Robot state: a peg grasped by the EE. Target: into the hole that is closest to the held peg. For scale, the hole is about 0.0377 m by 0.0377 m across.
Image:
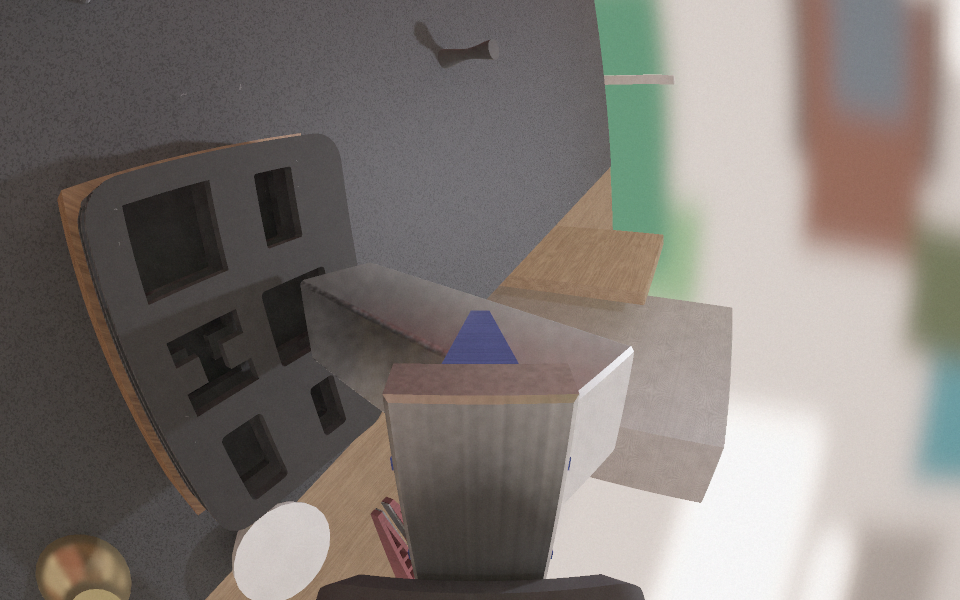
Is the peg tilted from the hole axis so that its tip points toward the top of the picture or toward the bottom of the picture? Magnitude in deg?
8.7 degrees up
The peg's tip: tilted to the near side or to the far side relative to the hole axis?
far side
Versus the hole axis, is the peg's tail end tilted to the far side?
no
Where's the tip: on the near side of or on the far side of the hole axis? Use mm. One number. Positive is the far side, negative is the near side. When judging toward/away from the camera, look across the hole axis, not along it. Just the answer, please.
+5
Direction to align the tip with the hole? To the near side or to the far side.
near side
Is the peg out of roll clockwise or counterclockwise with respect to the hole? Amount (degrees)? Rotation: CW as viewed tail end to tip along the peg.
4.2 degrees clockwise
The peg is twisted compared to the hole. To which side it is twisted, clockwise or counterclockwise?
Clockwise
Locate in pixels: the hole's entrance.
[302, 315]
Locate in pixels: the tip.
[341, 309]
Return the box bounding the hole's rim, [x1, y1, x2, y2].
[260, 265, 339, 368]
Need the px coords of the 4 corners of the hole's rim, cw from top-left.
[260, 293], [323, 265], [339, 334], [282, 368]
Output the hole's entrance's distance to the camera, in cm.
20.4 cm
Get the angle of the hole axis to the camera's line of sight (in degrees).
37.2
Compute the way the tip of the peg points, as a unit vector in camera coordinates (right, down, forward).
[-0.73, -0.25, 0.63]
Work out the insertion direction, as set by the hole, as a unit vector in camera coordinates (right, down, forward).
[-0.86, -0.14, 0.49]
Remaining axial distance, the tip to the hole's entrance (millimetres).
21 mm
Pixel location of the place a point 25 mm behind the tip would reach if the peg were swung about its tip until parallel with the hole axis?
[380, 318]
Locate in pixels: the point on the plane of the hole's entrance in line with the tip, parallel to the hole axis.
[314, 303]
